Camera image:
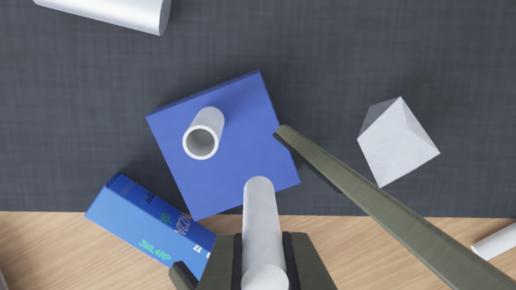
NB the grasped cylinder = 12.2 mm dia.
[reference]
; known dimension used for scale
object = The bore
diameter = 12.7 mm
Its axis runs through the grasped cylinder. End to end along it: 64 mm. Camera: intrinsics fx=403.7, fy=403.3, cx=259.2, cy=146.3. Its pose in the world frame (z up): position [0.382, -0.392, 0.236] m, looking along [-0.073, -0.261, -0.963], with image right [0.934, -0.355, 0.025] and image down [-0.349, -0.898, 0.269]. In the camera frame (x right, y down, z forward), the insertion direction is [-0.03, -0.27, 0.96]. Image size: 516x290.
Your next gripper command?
Move the grasped cylinder 27.3 mm left and 11.8 mm to the near side. Then guide it straight in.

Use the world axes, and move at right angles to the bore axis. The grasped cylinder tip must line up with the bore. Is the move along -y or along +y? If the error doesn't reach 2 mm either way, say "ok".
+y

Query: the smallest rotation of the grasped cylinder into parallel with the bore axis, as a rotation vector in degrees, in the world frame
[0, 0, 0]

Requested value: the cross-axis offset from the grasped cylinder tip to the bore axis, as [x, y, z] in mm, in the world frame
[-17.6, 24.0, 0.0]

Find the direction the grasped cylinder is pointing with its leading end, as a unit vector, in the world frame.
[0.00, 0.00, -1.00]

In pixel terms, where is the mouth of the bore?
(200,142)

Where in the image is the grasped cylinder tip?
(258,190)

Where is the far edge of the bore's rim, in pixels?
(198,156)

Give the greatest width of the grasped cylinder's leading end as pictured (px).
30 px

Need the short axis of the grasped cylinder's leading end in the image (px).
28 px

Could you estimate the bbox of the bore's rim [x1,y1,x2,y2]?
[185, 128, 215, 156]

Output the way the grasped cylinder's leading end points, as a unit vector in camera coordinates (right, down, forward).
[-0.03, -0.27, 0.96]

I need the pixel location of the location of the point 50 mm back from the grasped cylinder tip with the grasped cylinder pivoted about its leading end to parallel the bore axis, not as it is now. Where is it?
(262,254)

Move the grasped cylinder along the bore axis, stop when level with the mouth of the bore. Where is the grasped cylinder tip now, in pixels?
(258,177)
